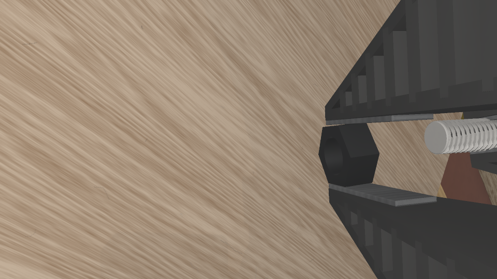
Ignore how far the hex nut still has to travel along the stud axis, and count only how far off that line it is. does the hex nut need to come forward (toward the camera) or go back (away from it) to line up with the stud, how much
forward, 1.6 mm
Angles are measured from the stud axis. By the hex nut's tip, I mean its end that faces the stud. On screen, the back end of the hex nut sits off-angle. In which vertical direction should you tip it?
Up
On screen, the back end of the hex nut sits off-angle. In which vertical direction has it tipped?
Down
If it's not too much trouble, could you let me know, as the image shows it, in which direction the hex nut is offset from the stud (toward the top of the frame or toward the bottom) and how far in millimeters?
Toward the bottom of the frame, 2.7 mm
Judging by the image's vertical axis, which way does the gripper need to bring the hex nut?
Up
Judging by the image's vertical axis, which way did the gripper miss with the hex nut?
Down
